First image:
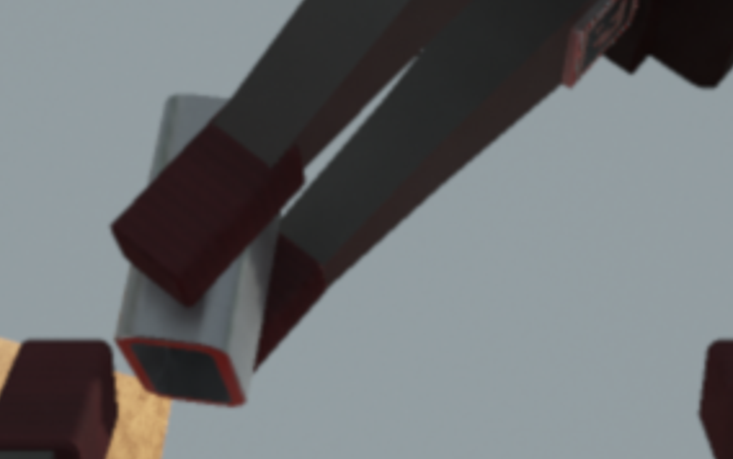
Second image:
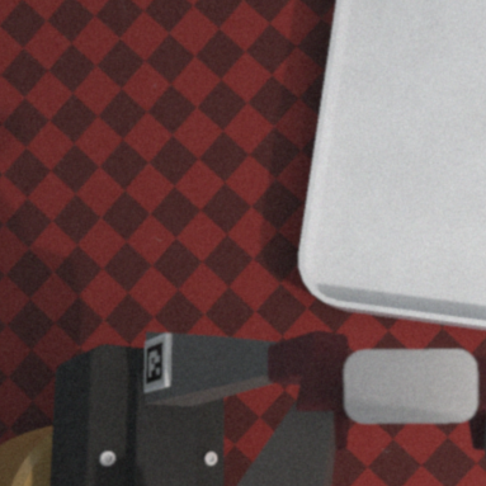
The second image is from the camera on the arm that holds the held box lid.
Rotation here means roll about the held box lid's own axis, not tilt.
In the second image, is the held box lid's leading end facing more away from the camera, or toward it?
away
